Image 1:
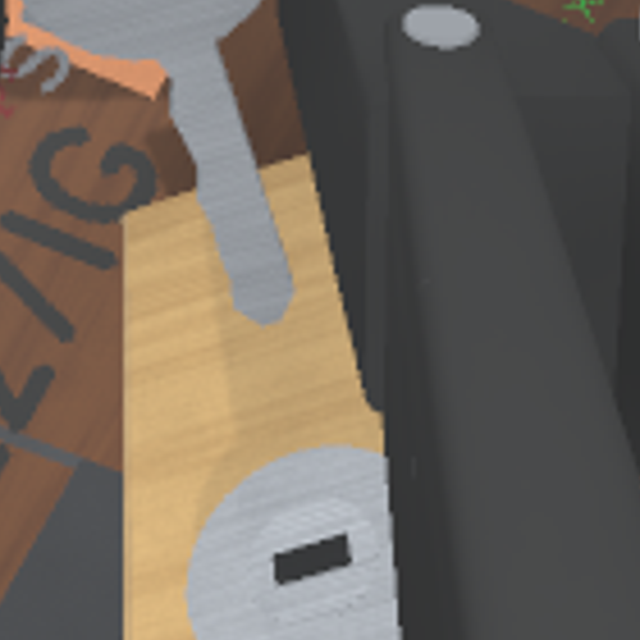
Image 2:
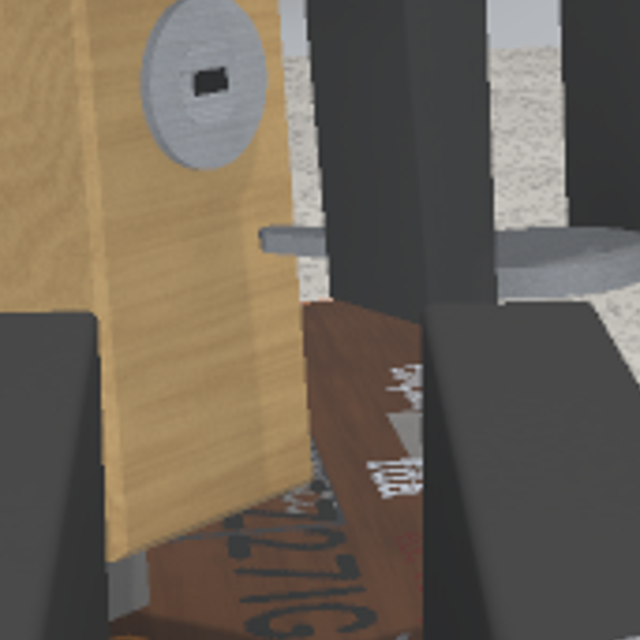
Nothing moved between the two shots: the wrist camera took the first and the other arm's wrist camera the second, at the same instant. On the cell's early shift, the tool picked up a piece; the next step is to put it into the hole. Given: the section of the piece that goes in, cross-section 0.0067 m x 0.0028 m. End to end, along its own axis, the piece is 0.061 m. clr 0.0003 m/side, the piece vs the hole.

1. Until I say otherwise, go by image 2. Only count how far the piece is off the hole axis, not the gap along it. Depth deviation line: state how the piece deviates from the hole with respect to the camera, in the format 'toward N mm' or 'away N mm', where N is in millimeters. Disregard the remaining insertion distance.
away 3 mm
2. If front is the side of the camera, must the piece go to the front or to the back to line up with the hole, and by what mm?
To the front, 3 mm.
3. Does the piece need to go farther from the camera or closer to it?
Closer to the camera, by 3 mm.
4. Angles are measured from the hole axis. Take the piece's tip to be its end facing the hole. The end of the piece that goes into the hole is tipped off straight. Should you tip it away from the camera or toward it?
toward
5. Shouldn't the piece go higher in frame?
Yes
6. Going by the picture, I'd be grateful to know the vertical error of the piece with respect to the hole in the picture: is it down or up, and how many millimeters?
Down, 21 mm
